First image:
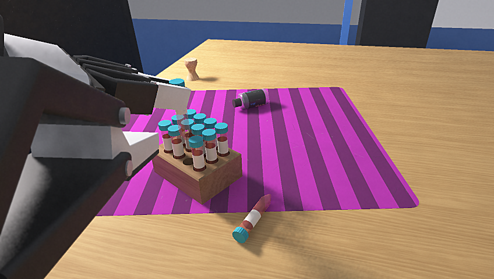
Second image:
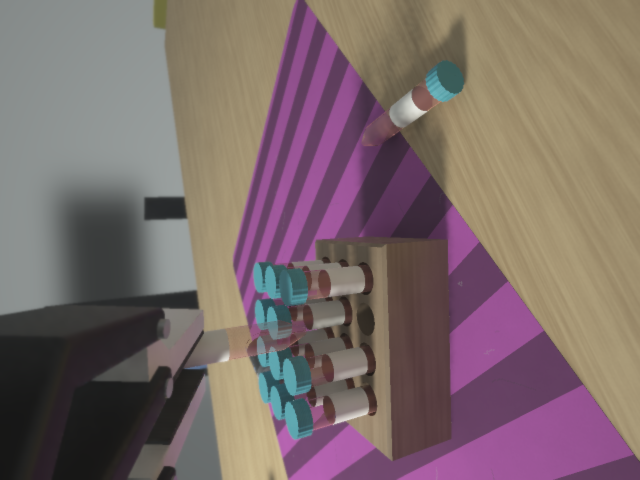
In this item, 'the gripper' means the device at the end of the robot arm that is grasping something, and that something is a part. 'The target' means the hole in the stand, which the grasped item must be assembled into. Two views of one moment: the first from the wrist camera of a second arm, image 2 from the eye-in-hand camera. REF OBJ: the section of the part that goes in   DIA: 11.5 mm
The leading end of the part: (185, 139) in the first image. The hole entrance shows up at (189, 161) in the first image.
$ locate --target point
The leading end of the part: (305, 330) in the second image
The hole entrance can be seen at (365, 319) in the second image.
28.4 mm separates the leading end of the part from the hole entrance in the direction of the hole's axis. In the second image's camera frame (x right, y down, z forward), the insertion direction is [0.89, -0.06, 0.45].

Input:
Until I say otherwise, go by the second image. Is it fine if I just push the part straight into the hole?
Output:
Yes. It's lined up and straight, so push it straight in.
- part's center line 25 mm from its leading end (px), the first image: (182, 118)
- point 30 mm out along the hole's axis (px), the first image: (185, 138)
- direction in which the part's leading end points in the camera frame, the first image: [0.02, 0.84, 0.54]
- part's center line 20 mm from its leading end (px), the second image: (257, 339)
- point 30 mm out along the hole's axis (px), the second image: (302, 330)
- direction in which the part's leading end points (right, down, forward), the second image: [0.89, -0.06, 0.45]
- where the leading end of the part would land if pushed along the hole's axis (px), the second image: (364, 320)
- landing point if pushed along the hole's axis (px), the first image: (189, 160)
